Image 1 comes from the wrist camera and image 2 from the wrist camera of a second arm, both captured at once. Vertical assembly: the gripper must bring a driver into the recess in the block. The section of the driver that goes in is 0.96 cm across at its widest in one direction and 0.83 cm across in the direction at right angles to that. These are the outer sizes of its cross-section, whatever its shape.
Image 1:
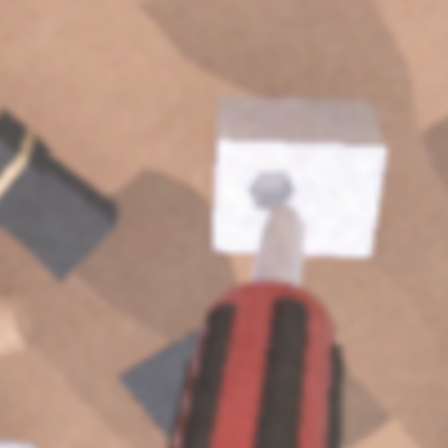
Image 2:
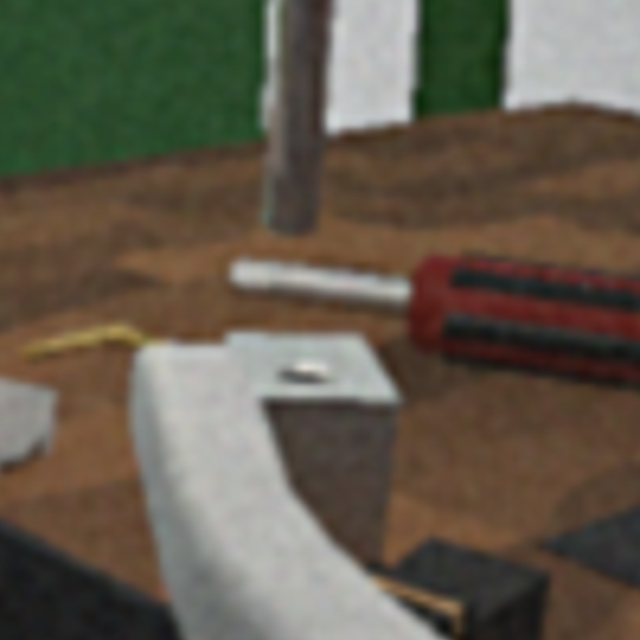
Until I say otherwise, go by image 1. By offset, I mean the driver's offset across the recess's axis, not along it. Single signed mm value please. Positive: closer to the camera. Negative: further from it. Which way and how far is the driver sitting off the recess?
4
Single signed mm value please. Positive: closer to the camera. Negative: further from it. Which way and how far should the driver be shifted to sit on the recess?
-4
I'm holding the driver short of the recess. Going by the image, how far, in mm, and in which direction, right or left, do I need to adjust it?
2 mm, left
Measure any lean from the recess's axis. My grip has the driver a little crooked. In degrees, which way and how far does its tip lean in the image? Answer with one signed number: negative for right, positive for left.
-6.1°
